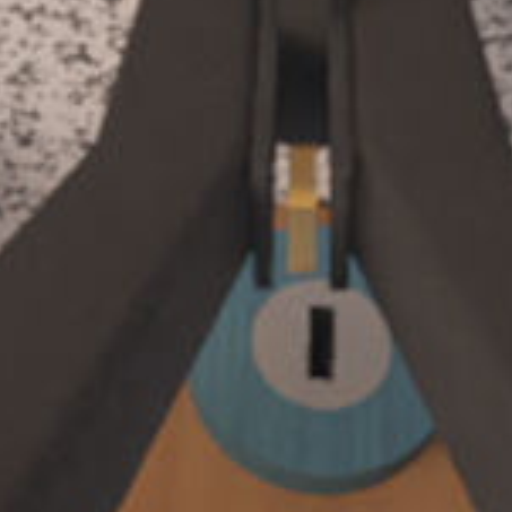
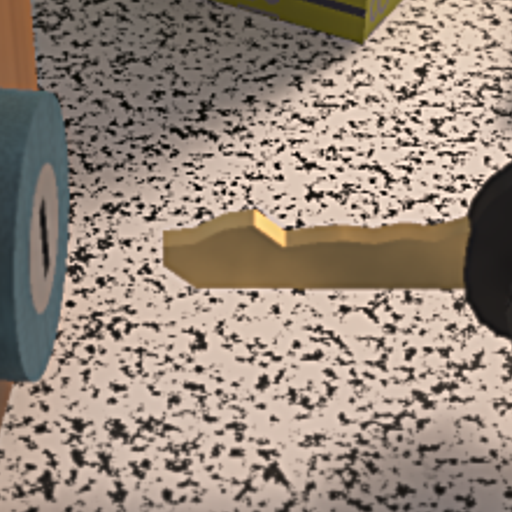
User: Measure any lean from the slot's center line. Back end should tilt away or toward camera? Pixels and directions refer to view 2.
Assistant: toward
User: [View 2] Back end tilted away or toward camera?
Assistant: away
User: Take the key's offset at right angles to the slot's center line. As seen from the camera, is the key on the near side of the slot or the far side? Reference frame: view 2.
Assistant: far
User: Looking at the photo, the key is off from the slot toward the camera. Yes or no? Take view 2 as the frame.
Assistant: No
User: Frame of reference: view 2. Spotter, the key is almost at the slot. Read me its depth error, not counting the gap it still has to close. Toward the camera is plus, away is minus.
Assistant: -3.8 mm
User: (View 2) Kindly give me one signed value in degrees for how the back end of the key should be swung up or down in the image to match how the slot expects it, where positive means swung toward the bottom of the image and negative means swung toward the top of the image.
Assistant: +4°
